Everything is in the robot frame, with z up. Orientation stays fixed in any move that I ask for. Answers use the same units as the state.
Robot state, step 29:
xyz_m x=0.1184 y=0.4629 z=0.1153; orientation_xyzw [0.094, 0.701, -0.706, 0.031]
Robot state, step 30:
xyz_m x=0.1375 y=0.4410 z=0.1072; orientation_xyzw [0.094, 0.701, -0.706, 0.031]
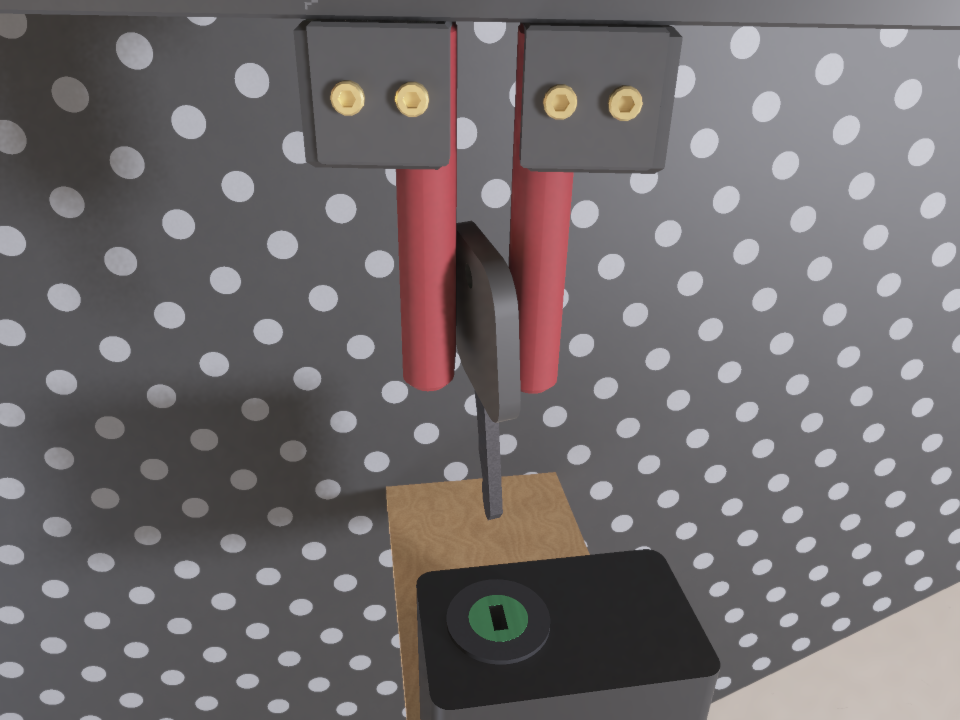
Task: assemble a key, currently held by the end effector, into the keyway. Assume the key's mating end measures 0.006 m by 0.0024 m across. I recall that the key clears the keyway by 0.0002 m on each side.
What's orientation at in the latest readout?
[0.094, 0.701, -0.706, 0.031]
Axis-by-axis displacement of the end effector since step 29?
x=0.0191 y=-0.0219 z=-0.0081
